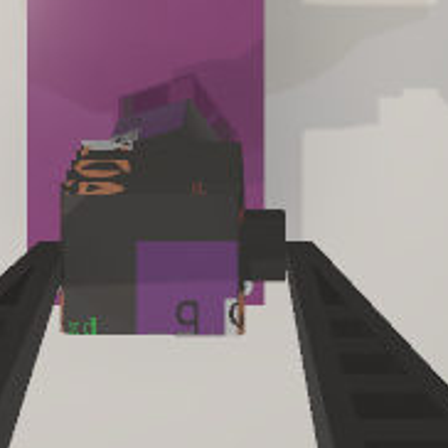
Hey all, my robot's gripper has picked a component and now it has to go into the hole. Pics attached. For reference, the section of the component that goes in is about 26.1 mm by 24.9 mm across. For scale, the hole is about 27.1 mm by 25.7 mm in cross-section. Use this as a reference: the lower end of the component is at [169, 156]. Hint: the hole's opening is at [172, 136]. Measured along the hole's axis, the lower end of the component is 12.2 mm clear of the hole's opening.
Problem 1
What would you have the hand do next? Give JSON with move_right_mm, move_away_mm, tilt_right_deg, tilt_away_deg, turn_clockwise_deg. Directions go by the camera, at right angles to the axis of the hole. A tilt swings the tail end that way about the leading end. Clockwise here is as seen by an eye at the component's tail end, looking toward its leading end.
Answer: {"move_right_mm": 0.0, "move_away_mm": -0.1, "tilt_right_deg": 1, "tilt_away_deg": 0, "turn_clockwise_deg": 0}
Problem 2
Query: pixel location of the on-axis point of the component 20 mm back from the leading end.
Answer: [162, 196]
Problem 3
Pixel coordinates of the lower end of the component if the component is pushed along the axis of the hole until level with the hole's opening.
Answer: [172, 136]
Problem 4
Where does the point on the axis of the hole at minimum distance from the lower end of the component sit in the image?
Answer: [169, 156]
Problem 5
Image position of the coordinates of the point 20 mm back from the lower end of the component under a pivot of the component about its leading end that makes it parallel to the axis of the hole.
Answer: [164, 196]
